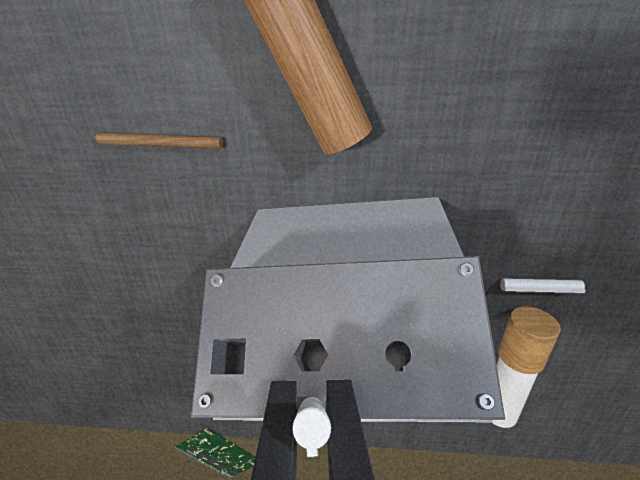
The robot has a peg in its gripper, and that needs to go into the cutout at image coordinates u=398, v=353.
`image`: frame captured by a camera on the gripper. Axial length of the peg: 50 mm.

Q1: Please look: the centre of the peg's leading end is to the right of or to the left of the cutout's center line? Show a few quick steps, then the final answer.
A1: Leading end at (311, 409), cutout at (398, 353)
Gap along the axis ≈ 1.9 mm
Pushed straight in, it lands at (312, 409)
Its miss has a component of 87.5 px to the left
Scale that way ≈ 2.87 px/mm
Offset = 87.5 / 2.87 = 30.5 mm
=> Left
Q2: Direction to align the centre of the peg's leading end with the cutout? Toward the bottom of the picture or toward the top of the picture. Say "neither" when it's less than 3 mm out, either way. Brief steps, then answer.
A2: Leading end at (311, 409), cutout at (398, 353)
Gap along the axis ≈ 1.9 mm
Pushed straight in, it lands at (312, 409)
Its miss has a component of 55.7 px toward the bottom of the picture
Scale that way ≈ 3.06 px/mm
Offset = 55.7 / 3.06 = 18.2 mm
=> Up
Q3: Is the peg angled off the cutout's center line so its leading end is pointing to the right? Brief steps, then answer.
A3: Leading end at (311, 409)
50 mm back along its center line: (311, 428)
If it were straight, that would be at (275, 424)
The difference has a component of 35.9 px to the right
At about 4.51 px/mm, that's 35.9 / 4.51 = 8.0 mm
Its back end leans asin(8.0 / 50) = 9° that way, so its leading end points to the left
=> No
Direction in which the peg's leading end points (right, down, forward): [-0.02, 0.34, 0.94]
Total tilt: 9 degrees
